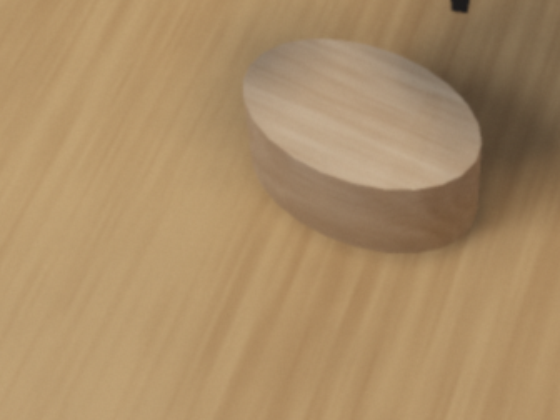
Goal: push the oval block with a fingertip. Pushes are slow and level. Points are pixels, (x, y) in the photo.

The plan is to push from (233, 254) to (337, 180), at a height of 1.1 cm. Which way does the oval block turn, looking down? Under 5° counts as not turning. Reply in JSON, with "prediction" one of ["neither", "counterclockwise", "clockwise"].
{"prediction": "neither"}
